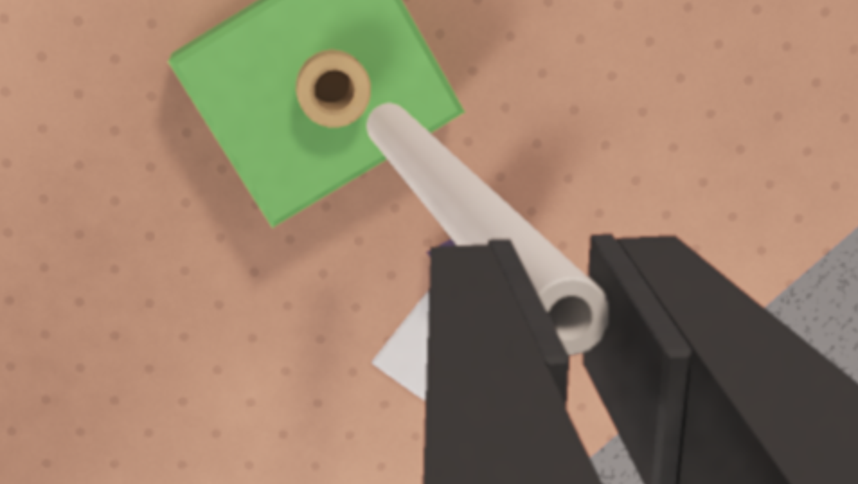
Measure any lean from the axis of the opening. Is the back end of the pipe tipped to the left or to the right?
right
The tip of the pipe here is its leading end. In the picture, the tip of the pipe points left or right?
left
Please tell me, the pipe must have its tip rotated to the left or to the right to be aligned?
To the right.
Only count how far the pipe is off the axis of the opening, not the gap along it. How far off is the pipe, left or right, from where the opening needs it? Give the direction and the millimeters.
8.5 mm right
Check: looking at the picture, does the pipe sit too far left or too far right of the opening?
Too far right
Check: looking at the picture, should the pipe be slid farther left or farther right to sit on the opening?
Farther left
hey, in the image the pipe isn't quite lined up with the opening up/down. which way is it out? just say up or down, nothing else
down
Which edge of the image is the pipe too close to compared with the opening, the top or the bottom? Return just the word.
bottom
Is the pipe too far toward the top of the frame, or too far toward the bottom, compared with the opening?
Too far toward the bottom
